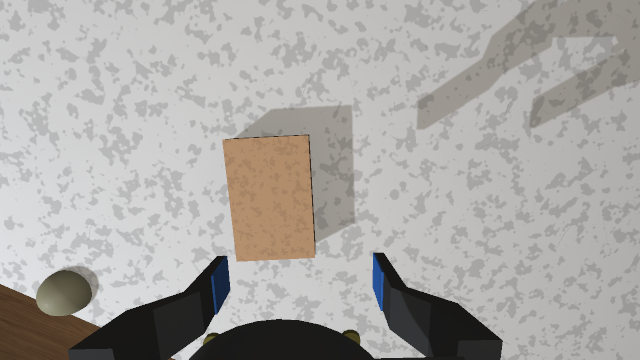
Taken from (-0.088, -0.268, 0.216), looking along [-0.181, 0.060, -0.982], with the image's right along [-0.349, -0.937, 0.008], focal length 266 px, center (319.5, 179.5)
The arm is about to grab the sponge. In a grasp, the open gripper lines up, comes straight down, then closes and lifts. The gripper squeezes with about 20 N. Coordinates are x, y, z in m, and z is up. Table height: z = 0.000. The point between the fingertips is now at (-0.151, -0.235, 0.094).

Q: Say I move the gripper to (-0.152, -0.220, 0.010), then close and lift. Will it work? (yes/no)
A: no

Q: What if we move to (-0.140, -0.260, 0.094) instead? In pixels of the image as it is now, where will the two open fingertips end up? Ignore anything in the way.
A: (267, 237) and (414, 234)

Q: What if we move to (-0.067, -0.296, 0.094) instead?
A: (278, 62) and (444, 59)
